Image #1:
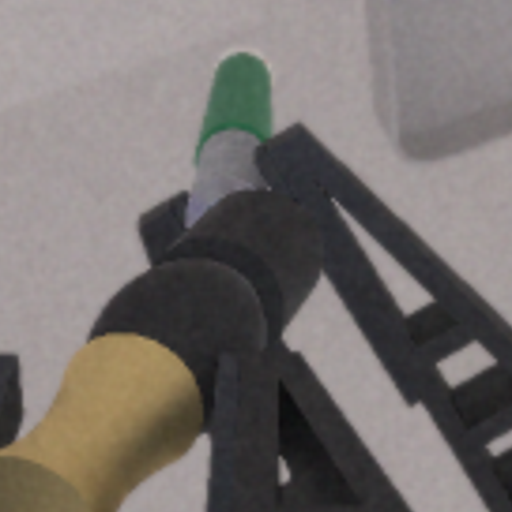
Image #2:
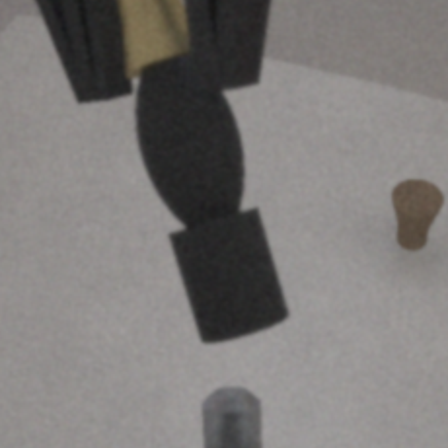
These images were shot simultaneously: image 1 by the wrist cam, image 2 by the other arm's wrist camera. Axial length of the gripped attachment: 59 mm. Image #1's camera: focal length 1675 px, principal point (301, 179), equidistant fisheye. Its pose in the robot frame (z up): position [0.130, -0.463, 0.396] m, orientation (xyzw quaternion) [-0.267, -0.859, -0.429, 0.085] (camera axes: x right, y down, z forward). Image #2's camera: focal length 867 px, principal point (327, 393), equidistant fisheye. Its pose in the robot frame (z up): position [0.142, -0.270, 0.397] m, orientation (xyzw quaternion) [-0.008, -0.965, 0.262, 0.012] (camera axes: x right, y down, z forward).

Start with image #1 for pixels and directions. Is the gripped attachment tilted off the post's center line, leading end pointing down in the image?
No

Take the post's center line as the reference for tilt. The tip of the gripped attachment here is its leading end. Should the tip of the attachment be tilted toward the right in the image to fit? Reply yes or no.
no

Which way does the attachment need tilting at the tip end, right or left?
Left

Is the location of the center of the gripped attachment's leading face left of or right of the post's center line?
Right

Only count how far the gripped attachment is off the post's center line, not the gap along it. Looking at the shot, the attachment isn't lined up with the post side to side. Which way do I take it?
Left
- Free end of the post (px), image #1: (227, 221)
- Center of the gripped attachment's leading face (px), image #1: (260, 250)
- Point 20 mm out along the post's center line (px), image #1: (221, 268)
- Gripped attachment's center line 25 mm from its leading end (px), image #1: (181, 344)
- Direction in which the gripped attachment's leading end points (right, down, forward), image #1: [0.24, -0.27, 0.93]
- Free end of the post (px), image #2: (231, 391)
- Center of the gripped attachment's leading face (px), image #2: (245, 329)
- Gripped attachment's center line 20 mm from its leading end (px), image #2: (203, 187)
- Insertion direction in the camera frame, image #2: [0.00, 0.95, 0.30]
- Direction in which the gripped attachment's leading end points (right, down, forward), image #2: [0.27, 0.93, 0.24]
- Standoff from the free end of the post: 9.6 mm
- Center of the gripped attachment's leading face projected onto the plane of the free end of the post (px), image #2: (247, 396)
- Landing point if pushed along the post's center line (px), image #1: (261, 228)

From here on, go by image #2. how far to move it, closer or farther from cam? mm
farther, 2.7 mm

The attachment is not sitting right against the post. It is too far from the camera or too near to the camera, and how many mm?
Too near to the camera, by 2.7 mm.
